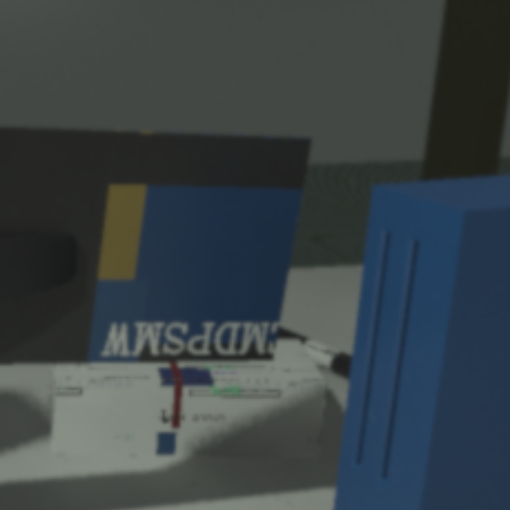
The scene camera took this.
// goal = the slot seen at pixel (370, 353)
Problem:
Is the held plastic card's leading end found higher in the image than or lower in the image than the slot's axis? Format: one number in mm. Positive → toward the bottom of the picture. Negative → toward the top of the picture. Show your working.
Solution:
Tip at (291, 252), slot at (370, 353)
Gap along the axis ≈ 2.4 mm
Pushed straight in, it lands at (300, 251)
Its miss has a component of 108.1 px toward the top of the picture
Scale that way ≈ 4.28 px/mm
Offset = 108.1 / 4.28 = 25.3 mm
Answer: -25.3
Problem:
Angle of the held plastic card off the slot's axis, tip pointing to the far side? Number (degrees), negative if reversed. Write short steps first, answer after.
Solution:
Tip at (291, 252)
50 mm back along its center line: (104, 250)
If it were straight, that would be at (103, 268)
The difference has a component of 1.3 px to the near side
At about 1.84 px/mm, that's 1.3 / 1.84 = 0.7 mm
Its rear end leans asin(0.7 / 50) = 1° that way, so its tip points to the far side
Answer: 1
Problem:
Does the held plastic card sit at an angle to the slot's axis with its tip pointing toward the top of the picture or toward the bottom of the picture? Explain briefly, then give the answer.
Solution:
Tip at (291, 252)
50 mm back along its center line: (104, 250)
If it were straight, that would be at (103, 268)
The difference has a component of 17.8 px toward the top of the picture
At about 4.35 px/mm, that's 17.8 / 4.35 = 4.1 mm
Its rear end leans asin(4.1 / 50) = 5° that way, so its tip points toward the bottom of the picture
Answer: Down
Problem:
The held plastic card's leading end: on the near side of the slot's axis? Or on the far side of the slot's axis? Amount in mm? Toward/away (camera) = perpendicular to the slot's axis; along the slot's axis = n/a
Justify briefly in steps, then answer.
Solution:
Tip at (291, 252), slot at (370, 353)
Gap along the axis ≈ 2.4 mm
Pushed straight in, it lands at (300, 251)
Its miss has a component of 65.6 px to the far side
Scale that way ≈ 2.42 px/mm
Offset = 65.6 / 2.42 = 27.1 mm
Answer: Far side, 27.1 mm
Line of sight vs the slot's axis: 56 degrees
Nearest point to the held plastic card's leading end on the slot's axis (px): (361, 354)
